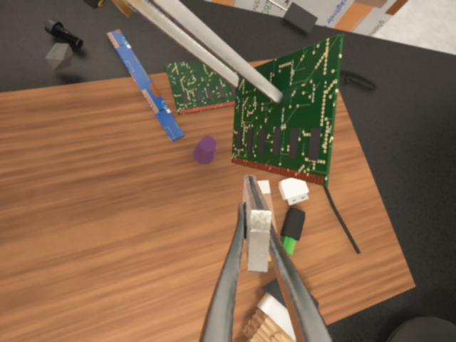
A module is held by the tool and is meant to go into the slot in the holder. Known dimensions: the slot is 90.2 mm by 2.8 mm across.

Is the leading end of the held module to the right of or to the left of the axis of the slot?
right
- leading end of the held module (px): (267, 171)
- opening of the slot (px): (253, 187)
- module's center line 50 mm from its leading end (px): (274, 79)
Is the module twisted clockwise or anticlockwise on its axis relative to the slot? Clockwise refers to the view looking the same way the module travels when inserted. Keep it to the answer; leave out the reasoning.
anticlockwise
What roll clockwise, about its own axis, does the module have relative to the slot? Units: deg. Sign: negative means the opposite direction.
-27
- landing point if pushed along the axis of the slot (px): (266, 184)
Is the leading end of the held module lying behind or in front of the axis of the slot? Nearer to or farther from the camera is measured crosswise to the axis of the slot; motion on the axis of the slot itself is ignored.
behind
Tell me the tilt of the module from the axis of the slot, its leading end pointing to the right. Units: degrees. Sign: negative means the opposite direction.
-1
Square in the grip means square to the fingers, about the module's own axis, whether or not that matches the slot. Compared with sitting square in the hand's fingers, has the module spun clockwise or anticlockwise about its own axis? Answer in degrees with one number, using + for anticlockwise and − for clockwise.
27
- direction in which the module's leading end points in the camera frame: [-0.05, 0.99, 0.13]
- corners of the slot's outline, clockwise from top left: (247, 175), (251, 175), (264, 208), (256, 208)
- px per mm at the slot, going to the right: 1.9
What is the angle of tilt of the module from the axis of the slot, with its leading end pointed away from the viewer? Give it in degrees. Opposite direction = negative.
0
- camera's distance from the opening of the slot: 14.7 cm
